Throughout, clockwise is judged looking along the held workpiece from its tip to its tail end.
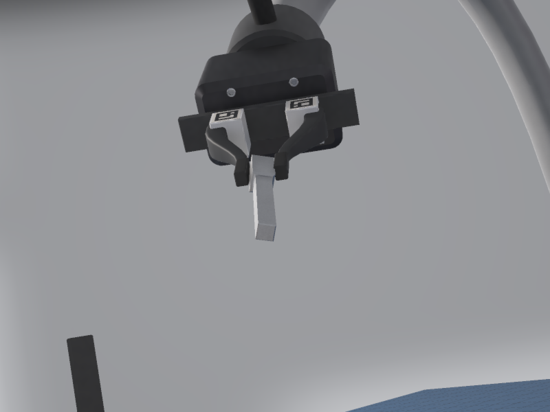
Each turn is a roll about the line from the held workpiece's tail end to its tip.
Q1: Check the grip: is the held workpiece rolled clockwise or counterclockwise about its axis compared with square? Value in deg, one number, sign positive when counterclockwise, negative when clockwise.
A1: -20
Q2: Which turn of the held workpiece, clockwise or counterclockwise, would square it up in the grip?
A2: Counterclockwise
